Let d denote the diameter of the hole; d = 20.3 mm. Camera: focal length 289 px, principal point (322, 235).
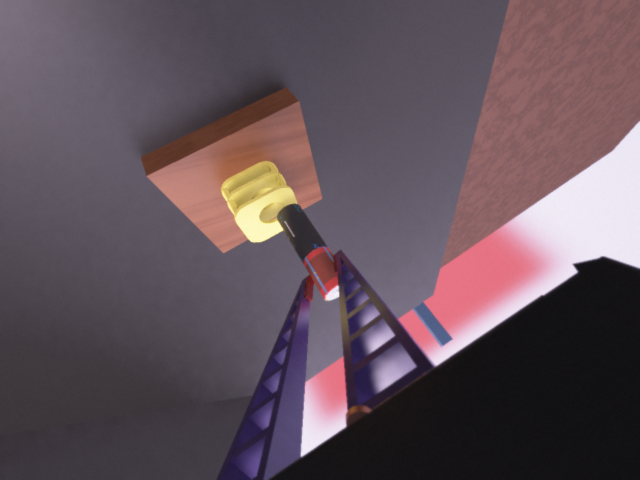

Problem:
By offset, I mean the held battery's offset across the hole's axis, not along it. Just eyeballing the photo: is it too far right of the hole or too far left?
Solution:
It's too far right.
